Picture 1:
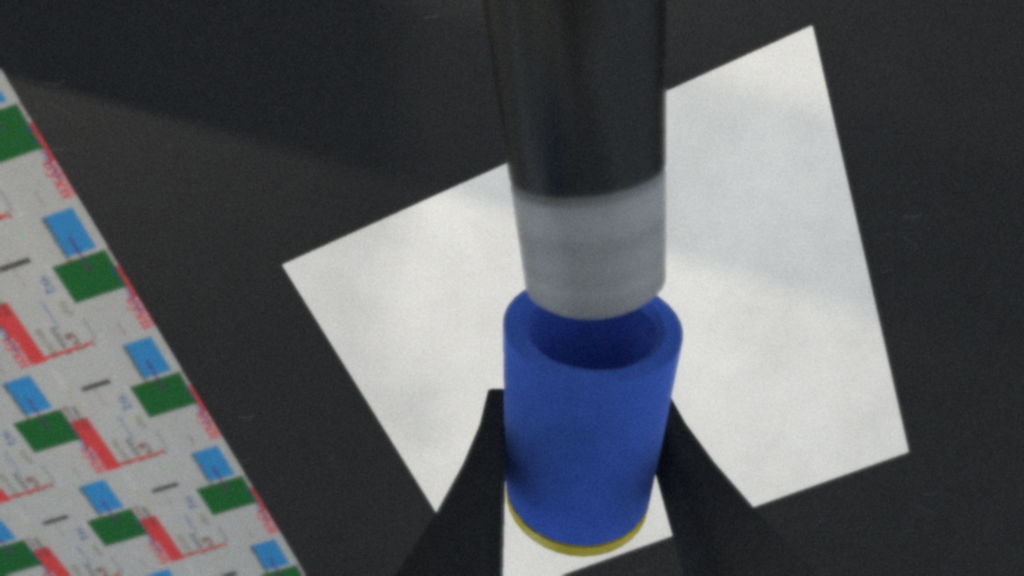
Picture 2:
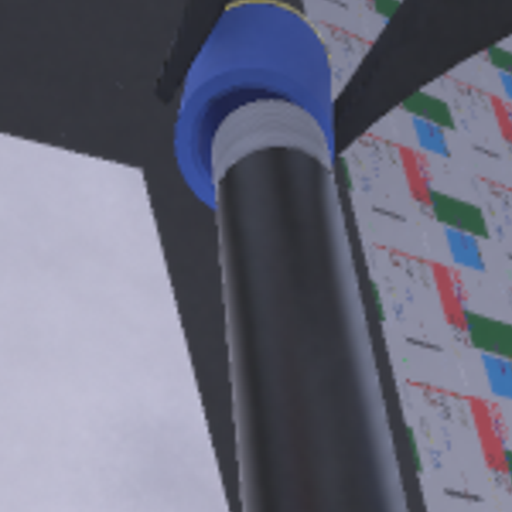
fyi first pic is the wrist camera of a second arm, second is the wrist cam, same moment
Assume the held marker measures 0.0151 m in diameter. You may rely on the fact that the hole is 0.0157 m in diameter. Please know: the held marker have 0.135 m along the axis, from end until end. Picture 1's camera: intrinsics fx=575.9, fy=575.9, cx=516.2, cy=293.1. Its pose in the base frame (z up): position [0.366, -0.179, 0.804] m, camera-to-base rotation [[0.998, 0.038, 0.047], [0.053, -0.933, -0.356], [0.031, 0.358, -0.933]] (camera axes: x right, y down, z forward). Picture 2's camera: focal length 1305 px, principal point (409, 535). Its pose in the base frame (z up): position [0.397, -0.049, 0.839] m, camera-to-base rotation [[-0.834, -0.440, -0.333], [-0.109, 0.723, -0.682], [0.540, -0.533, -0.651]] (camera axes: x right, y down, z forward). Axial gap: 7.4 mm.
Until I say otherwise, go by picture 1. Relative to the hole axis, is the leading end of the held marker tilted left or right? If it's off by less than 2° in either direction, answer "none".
Right
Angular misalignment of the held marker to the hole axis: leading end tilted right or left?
Right
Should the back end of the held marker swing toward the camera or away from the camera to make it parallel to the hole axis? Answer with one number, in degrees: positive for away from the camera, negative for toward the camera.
-1
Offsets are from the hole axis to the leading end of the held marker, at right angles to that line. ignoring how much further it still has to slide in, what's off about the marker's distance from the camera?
it's too close
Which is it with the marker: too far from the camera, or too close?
Too close to the camera, 3.3 mm.
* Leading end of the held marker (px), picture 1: (594, 285)
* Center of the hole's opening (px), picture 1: (591, 322)
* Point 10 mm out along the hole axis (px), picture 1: (598, 250)
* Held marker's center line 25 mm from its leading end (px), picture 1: (576, 41)
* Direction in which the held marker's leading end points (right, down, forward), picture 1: [0.13, 0.85, 0.52]
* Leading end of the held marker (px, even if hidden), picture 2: (269, 151)
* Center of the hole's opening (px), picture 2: (255, 147)
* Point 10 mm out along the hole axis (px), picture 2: (252, 176)
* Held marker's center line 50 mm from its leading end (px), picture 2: (304, 382)
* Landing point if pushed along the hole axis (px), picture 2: (270, 130)
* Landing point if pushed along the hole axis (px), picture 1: (590, 338)
